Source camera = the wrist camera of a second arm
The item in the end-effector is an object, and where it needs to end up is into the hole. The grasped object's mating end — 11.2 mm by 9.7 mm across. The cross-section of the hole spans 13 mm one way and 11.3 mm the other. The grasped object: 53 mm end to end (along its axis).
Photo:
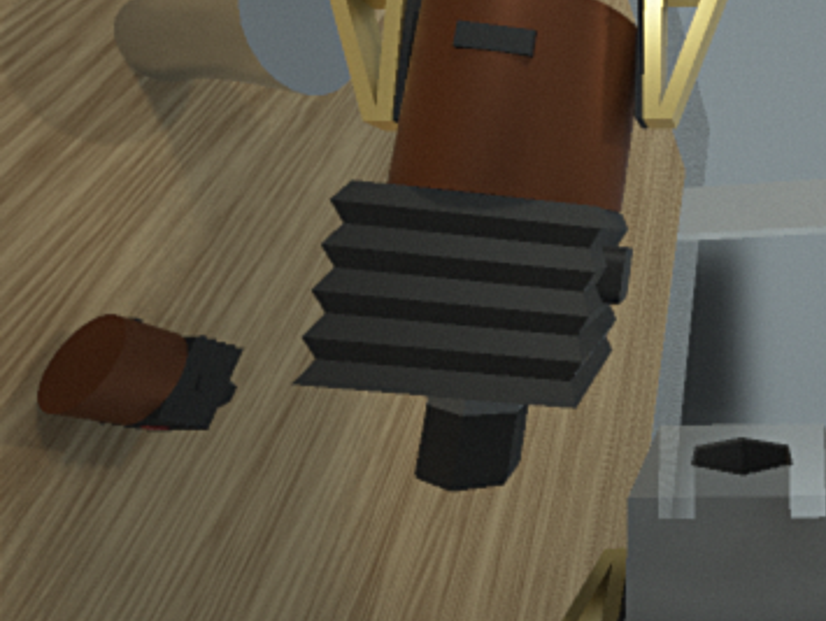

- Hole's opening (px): (741, 454)
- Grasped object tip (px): (468, 472)
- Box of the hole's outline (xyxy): [694, 439, 789, 472]
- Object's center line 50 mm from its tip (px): (538, 44)
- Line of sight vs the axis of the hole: 72°
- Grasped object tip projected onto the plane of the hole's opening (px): (468, 479)

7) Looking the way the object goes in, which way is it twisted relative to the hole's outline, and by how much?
Counterclockwise, 5°

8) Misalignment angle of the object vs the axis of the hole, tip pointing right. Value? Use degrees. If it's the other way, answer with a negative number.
-6

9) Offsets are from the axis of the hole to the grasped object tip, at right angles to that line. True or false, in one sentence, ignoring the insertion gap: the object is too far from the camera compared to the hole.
False, it is not too far from the camera.

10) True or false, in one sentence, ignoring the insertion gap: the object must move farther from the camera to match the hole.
True, it must move farther from the camera.

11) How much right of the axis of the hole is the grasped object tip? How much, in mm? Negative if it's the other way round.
-31.4

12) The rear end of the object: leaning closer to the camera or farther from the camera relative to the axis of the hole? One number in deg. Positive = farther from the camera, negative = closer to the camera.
-2

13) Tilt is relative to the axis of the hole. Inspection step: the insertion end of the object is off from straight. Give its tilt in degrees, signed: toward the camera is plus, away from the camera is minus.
-2°
